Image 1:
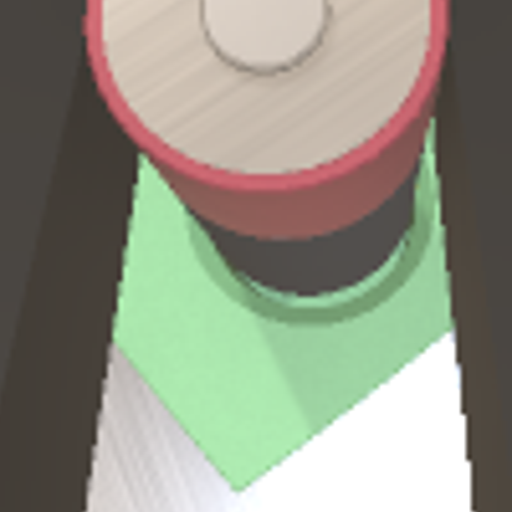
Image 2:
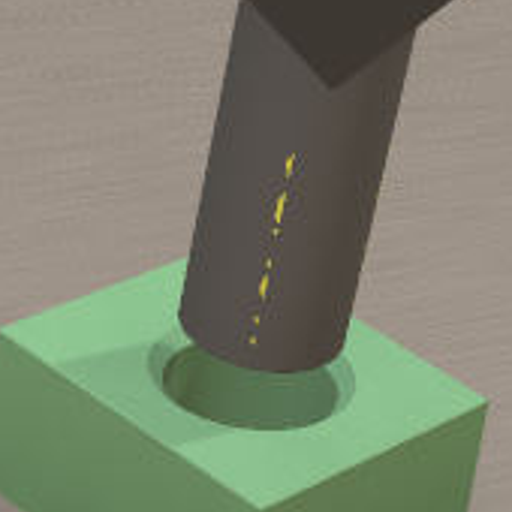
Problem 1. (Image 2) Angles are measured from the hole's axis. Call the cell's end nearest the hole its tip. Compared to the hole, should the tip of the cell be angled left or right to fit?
Right.

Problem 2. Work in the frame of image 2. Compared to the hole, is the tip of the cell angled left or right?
Left.

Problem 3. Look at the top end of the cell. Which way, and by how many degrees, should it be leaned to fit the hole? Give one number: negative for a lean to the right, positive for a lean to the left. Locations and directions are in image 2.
+3°
